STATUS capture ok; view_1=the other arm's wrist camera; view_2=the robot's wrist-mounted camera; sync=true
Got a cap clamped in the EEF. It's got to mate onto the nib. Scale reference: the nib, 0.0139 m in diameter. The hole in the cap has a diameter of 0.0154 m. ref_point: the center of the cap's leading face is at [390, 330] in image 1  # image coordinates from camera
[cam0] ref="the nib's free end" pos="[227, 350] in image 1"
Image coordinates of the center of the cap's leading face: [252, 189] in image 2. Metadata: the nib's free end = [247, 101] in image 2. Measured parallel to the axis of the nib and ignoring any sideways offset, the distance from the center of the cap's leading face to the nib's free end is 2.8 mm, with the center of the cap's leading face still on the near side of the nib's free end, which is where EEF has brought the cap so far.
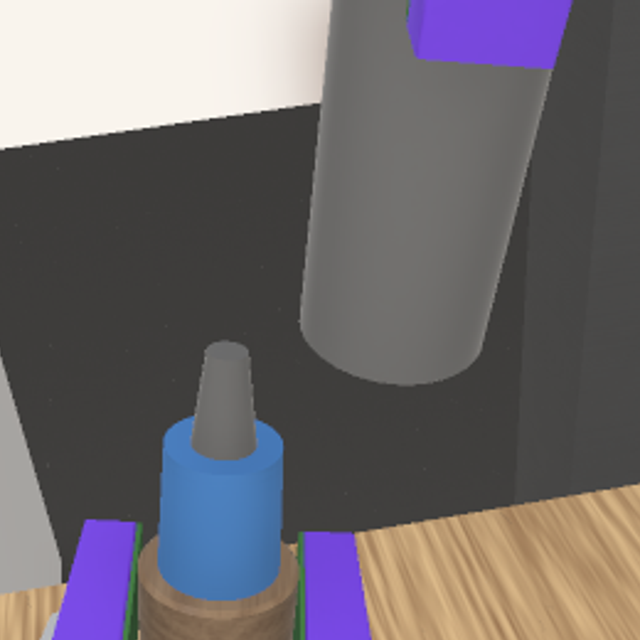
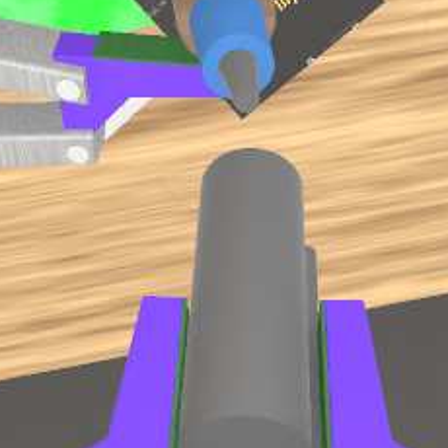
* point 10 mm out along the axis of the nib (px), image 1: [231, 250]
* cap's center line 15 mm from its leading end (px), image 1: [416, 183]
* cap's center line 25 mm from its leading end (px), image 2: [249, 290]
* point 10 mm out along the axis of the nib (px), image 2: [256, 138]
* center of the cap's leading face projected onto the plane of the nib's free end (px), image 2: [249, 179]
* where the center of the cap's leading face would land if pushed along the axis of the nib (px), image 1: [386, 356]
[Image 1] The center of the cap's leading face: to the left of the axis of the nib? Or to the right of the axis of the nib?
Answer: right
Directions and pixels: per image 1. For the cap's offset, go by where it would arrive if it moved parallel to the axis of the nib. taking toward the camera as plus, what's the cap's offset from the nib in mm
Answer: -2.1 mm
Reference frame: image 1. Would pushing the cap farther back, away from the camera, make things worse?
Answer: Yes
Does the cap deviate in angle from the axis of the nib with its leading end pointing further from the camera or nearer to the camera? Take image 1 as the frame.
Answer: further
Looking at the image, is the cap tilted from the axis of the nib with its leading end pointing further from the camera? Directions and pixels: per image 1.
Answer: yes
